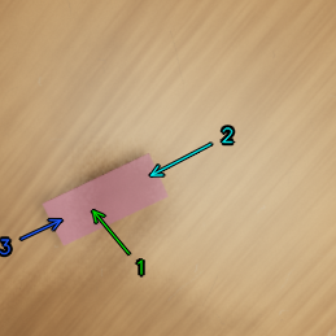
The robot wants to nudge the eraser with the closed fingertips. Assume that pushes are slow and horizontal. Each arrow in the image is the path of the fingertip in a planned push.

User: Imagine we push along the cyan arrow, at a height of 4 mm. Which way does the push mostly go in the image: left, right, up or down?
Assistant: left

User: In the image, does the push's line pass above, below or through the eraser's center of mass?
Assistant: Through it

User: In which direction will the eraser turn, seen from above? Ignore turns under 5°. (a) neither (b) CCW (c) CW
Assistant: a
